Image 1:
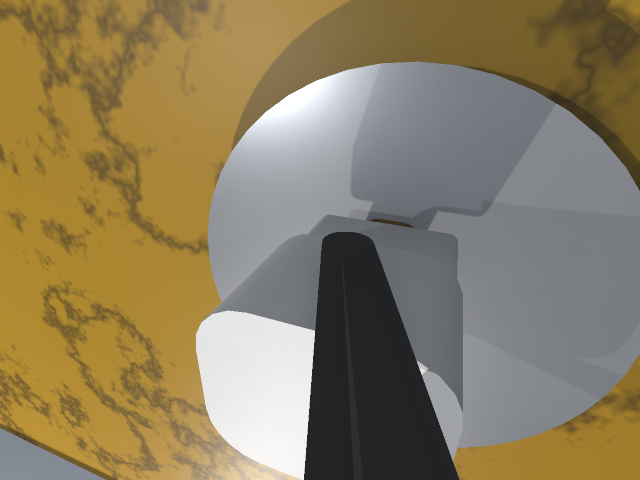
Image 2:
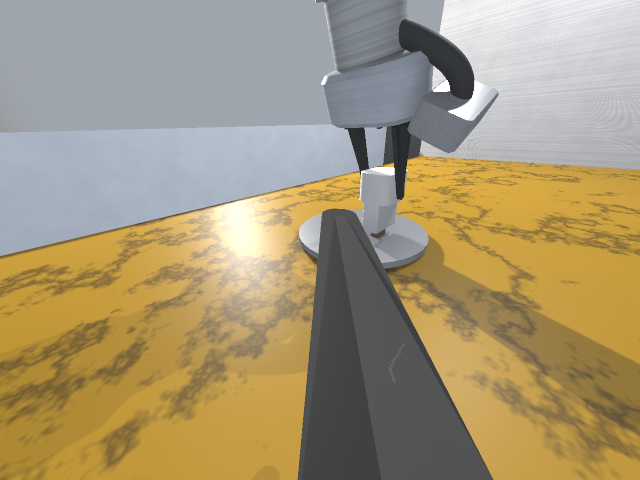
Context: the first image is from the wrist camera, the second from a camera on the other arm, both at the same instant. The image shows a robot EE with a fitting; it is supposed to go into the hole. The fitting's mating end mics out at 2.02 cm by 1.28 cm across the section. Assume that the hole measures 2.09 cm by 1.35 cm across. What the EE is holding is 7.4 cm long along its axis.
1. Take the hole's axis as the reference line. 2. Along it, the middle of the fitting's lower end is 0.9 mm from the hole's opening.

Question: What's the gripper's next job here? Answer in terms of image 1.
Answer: It's lined up and straight, so guide it straight in.
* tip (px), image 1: [388, 239]
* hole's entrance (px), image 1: [389, 238]
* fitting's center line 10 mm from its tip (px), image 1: [383, 252]
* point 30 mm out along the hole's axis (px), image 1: [370, 283]
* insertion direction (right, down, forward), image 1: [0.34, -0.42, 0.84]
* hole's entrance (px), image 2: [377, 234]
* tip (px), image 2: [377, 233]
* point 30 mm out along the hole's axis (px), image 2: [380, 210]
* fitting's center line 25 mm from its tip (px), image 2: [379, 214]
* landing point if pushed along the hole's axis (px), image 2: [377, 234]
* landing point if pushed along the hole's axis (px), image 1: [389, 238]
